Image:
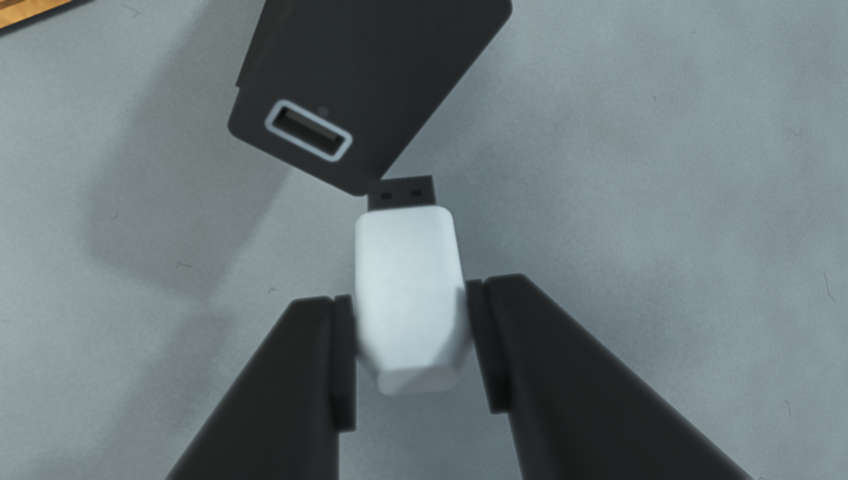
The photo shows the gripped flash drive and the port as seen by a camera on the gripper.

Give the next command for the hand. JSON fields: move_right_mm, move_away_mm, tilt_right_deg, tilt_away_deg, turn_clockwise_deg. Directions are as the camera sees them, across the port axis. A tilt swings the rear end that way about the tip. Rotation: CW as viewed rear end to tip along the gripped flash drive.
{"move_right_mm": -17.6, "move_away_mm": -7.4, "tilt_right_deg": -4, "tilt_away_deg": 6, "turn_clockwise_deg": 37}
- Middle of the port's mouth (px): (308, 131)
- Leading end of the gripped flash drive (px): (400, 187)
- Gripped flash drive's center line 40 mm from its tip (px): (414, 344)
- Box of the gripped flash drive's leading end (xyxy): [366, 174, 434, 200]
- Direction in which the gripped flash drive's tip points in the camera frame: [-0.07, -0.61, 0.79]
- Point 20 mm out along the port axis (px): (293, 204)
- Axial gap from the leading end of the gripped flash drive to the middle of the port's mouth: 2.9 mm
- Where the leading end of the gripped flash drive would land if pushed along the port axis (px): (401, 177)
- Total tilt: 7°
